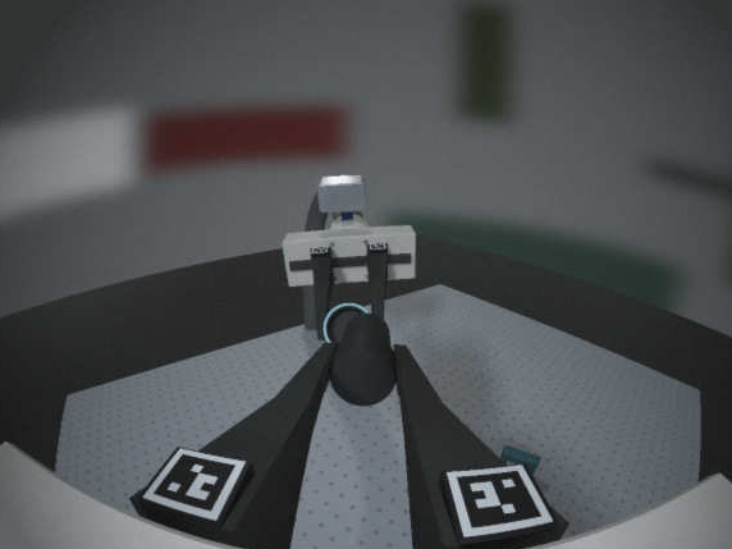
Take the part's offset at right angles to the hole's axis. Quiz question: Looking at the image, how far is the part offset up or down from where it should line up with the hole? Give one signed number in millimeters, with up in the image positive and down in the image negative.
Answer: -5 mm

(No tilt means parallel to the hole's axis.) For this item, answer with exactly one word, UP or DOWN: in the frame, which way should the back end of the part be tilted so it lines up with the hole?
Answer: UP

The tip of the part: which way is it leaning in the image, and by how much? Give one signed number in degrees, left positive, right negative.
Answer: -2°

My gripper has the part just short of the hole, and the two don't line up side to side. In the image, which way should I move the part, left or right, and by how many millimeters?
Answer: Left, 12 mm

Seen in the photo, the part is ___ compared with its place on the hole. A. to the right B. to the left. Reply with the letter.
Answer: A
